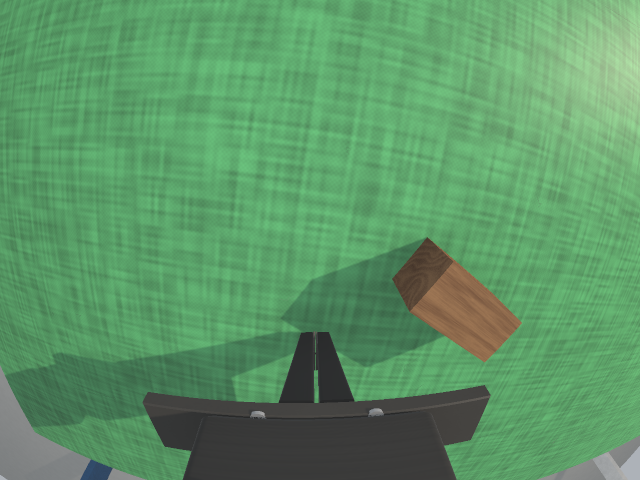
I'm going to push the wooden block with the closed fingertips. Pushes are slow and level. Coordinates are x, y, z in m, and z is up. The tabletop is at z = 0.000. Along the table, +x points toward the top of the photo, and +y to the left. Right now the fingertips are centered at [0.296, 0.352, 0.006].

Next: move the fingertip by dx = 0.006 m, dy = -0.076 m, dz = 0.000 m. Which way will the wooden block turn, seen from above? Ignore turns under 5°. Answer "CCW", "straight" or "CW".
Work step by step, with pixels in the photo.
The push goes from [315, 340] to [476, 320].
In the photo, it goes mostly right.
The center of mass is at [458, 301]. Projected to the push's height, it's at [451, 293].
The push's line passes below the center of mass.
Pushing right, below the center of mass, turns it counterclockwise.
Answer: CCW
